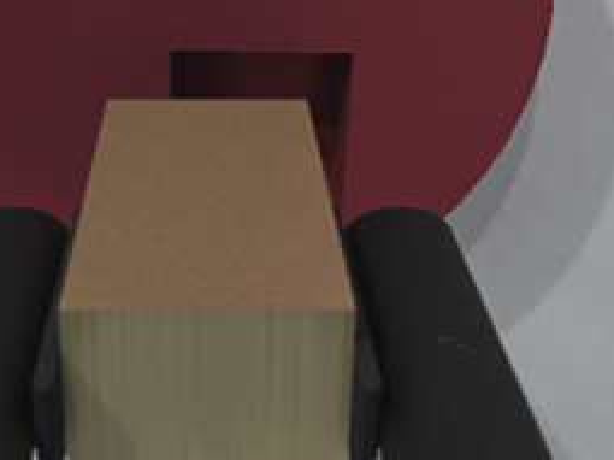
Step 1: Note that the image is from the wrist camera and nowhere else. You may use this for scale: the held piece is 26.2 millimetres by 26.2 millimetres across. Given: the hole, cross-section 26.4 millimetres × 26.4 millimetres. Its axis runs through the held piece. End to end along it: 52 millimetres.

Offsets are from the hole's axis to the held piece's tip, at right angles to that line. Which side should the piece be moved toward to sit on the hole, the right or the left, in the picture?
right
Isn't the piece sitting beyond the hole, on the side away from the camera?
Yes
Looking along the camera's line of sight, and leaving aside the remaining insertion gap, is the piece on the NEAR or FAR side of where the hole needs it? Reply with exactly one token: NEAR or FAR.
FAR
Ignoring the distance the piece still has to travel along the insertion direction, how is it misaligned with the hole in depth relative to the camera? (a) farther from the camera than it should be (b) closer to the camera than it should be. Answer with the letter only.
a
